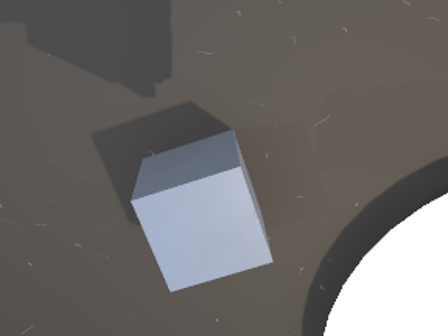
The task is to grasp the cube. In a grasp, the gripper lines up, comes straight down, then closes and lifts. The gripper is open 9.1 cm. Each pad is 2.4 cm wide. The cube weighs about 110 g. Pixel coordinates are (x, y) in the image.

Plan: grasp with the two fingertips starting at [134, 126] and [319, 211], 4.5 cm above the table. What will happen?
It slips out as the fingers close.
